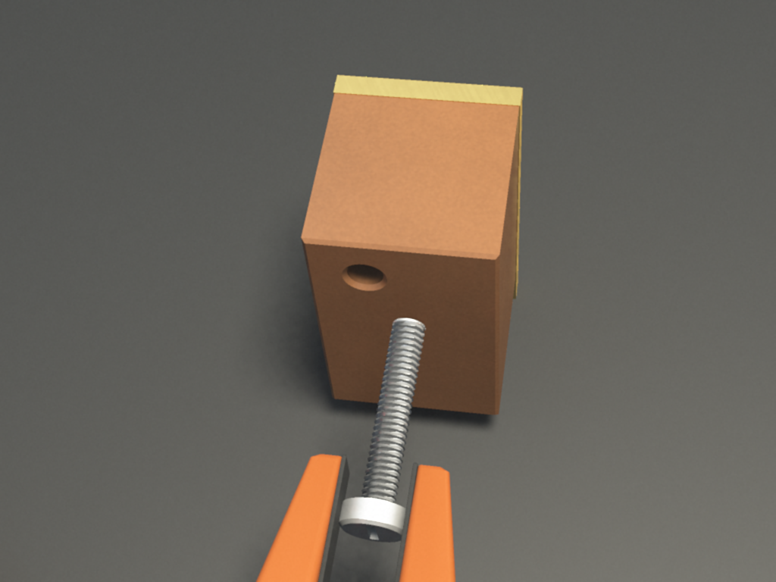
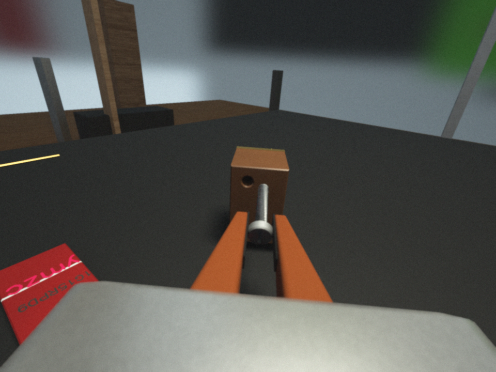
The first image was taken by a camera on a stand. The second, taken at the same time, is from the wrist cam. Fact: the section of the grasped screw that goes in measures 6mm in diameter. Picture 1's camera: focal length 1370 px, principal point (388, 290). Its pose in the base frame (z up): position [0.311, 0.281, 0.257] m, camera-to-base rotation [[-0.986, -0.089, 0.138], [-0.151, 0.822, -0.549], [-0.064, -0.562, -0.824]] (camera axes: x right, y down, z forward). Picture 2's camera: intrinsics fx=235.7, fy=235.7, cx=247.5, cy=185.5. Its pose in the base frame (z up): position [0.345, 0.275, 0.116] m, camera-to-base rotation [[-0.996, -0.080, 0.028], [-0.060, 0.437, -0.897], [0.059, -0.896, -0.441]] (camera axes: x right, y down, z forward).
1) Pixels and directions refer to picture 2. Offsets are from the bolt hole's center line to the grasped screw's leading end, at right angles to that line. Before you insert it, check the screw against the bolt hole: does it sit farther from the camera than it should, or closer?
Closer
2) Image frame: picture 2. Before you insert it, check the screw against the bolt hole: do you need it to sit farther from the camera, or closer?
Farther
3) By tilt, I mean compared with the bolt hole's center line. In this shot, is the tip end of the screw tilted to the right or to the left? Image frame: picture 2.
It's tilted to the right.
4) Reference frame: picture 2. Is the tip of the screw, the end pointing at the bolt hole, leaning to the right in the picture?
Yes
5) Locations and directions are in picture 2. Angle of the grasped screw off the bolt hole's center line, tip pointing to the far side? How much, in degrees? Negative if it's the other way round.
-9
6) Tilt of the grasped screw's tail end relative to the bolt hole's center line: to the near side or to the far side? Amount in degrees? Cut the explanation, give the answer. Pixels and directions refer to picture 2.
far side, 9°
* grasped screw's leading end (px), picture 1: (409, 324)
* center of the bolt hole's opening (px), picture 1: (364, 277)
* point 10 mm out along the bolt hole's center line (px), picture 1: (355, 323)
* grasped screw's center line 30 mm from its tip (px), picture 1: (380, 488)
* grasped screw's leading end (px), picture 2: (263, 187)
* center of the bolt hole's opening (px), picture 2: (247, 181)
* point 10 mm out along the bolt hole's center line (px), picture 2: (246, 188)
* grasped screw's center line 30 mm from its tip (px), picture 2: (260, 224)
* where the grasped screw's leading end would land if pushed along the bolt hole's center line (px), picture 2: (263, 180)
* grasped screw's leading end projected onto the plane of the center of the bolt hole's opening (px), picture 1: (417, 277)
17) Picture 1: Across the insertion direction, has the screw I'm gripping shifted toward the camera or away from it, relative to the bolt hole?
It has shifted toward the camera.
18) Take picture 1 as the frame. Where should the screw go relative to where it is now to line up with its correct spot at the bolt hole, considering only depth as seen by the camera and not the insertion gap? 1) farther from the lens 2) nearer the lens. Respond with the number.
1
